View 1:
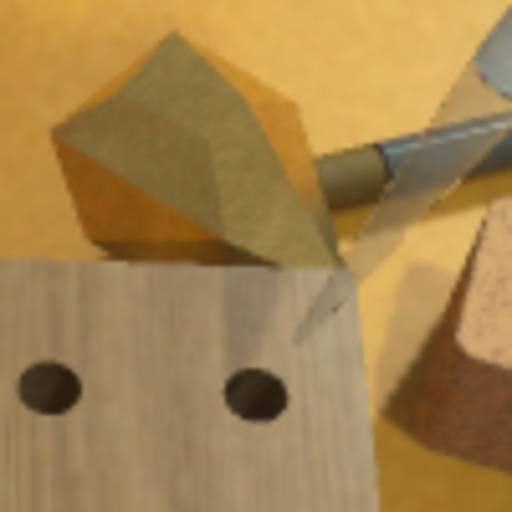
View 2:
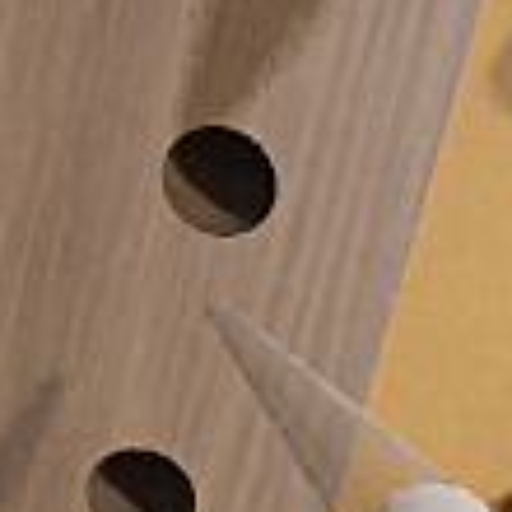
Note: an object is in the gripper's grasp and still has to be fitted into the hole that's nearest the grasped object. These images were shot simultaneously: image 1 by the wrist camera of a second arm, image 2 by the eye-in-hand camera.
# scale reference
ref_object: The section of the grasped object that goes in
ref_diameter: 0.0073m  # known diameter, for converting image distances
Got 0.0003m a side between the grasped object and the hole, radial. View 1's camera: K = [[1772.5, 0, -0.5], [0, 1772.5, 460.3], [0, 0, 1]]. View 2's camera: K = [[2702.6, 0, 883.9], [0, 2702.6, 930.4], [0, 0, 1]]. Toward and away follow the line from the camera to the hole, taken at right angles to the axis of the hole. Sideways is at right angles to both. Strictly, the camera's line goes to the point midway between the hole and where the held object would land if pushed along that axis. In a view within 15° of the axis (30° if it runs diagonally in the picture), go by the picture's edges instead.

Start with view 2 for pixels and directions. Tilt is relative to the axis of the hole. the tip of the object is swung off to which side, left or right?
left
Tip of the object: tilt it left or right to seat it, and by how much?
Right by 20°
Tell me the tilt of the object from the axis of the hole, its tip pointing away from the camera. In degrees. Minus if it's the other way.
9
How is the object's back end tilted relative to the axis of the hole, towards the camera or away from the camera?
Towards
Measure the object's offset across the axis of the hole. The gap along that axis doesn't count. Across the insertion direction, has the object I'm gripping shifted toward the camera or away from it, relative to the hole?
It has shifted away from the camera.
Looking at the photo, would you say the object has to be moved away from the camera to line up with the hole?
No
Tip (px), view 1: [296, 341]
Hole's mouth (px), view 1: [256, 395]
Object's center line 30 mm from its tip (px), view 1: [445, 152]
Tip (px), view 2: [215, 308]
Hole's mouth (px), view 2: [219, 181]
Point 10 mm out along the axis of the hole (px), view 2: [205, 231]
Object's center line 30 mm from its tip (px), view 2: [365, 477]
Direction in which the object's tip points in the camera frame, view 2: [-0.47, -0.49, 0.74]
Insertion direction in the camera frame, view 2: [-0.11, -0.56, 0.82]
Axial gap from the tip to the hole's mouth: 15.5 mm
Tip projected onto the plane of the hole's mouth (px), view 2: [237, 227]
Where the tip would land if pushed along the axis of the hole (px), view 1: [273, 415]
